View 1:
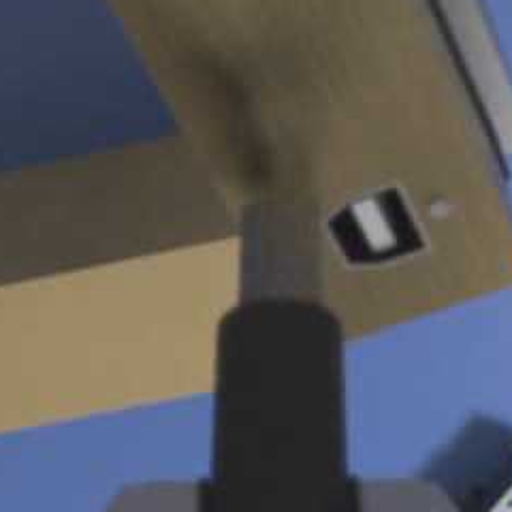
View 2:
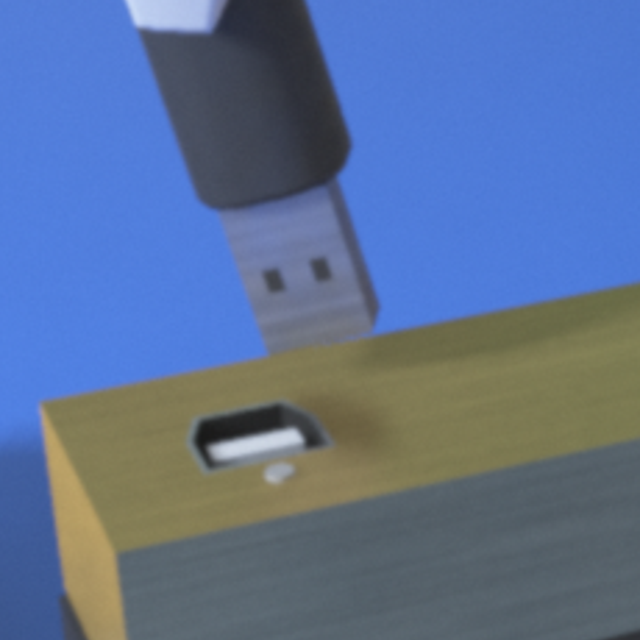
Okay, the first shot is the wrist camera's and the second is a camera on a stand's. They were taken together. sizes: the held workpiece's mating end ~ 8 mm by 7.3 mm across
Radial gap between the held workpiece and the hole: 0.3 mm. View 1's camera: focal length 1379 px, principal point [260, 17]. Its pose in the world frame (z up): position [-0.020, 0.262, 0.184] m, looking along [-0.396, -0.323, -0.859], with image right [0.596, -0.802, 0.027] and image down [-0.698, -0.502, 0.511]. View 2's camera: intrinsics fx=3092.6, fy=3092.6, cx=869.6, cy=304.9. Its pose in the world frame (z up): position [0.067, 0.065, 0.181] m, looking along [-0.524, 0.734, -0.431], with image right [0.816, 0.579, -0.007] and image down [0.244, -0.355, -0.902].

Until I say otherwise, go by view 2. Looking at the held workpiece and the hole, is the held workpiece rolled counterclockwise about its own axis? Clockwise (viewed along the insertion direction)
No

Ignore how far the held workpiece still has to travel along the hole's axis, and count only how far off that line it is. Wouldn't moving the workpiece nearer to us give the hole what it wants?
Yes

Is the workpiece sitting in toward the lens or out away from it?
out

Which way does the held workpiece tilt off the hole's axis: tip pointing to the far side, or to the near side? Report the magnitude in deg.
5° to the near side

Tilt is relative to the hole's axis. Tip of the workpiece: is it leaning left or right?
Right.

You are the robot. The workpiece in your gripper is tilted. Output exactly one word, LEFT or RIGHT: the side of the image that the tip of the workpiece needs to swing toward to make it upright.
LEFT
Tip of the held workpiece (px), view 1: [280, 223]
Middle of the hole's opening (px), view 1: [374, 230]
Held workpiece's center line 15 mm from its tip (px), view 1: [279, 362]
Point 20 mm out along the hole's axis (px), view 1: [397, 380]
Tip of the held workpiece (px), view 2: [328, 325]
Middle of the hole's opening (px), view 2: [254, 434]
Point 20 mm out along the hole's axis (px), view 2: [227, 176]
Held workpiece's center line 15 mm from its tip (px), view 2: [264, 139]
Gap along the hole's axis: 4.0 mm
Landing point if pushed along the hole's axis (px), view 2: [332, 373]
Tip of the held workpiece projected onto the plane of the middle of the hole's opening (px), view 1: [278, 197]

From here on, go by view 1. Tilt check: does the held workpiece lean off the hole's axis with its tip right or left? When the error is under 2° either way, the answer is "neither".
Right

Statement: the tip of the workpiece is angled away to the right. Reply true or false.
true

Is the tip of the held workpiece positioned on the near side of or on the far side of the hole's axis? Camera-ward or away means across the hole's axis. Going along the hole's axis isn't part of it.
Near side

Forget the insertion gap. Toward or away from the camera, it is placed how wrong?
Too much toward the camera
